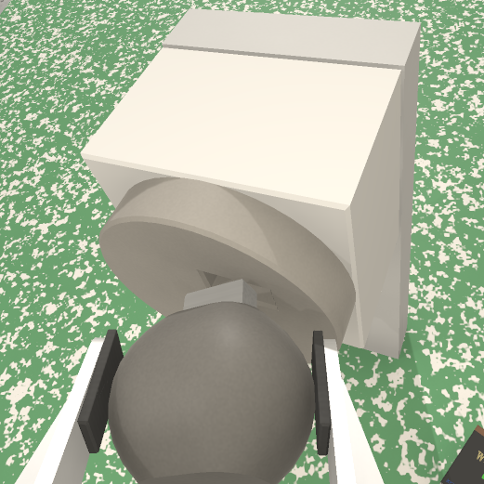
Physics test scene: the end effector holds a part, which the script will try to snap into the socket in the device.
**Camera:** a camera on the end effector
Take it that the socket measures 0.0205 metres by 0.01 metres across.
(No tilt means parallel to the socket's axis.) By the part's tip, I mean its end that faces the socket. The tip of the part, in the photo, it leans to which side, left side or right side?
left

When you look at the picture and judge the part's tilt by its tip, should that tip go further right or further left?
The tip should go further right.

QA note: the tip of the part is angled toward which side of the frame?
Left

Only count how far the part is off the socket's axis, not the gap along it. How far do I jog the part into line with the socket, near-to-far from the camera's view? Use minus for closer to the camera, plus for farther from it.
+2.8 mm

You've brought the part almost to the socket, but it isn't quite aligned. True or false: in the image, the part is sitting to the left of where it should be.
True

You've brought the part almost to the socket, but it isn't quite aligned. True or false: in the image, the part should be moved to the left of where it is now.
False

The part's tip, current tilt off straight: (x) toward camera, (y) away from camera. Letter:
y

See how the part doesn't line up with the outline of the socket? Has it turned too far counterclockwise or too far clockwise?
counterclockwise

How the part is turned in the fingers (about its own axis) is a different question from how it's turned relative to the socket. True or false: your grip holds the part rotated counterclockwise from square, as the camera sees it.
True
